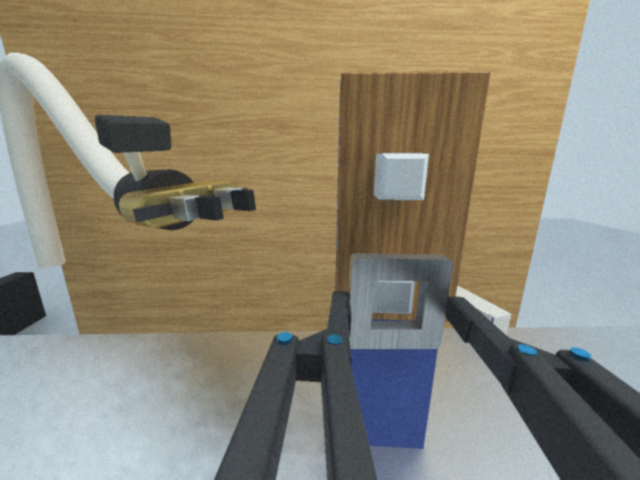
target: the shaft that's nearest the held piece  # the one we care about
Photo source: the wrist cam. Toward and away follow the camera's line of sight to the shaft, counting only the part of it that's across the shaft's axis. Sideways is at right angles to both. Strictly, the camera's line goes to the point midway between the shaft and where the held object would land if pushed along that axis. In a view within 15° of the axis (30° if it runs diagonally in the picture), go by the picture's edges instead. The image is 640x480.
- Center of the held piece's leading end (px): (393, 298)
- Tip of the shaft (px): (393, 297)
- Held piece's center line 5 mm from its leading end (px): (397, 303)
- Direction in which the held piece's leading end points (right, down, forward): [-0.04, -0.24, 0.97]
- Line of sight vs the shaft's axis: 29°
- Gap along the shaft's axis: 4.8 mm
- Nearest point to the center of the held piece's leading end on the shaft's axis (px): (395, 302)
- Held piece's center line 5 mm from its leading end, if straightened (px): (395, 303)
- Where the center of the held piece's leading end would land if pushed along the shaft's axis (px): (391, 293)
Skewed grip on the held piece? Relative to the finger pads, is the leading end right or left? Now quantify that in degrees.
5° left
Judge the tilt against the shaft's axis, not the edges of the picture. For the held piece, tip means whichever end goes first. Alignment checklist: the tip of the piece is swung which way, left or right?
left
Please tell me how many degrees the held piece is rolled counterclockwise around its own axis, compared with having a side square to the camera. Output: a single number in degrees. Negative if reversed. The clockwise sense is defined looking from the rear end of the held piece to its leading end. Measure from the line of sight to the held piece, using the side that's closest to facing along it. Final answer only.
-36
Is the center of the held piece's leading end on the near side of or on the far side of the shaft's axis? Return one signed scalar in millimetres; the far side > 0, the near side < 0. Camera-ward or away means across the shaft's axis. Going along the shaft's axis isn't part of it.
-2.2
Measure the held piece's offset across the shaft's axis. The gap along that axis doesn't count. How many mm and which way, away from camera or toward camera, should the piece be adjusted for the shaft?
2.2 mm away from the camera.
